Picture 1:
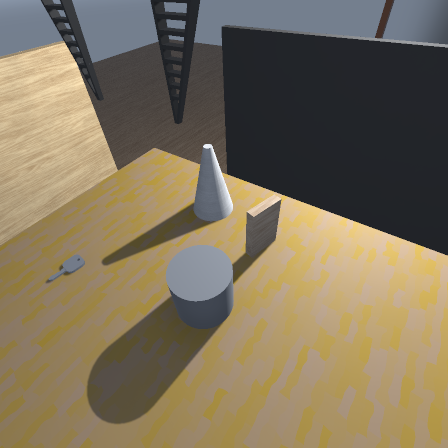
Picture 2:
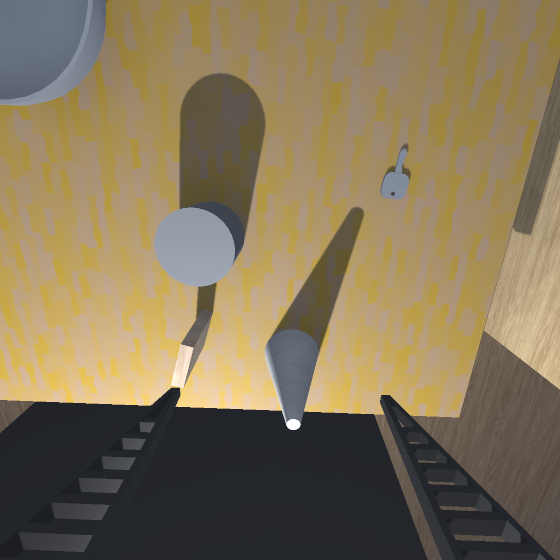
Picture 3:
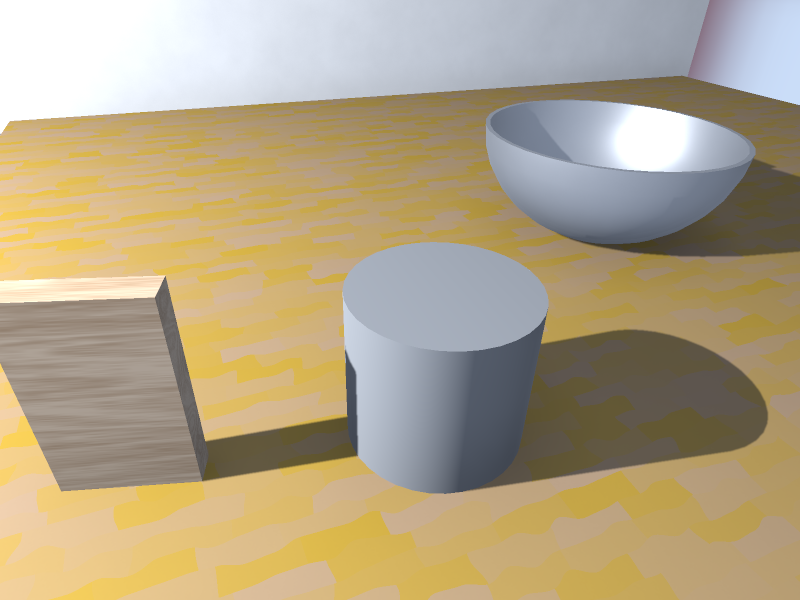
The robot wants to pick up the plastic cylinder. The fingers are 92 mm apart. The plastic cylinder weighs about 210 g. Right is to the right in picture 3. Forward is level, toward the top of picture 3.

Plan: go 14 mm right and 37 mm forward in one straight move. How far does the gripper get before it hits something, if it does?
All the way
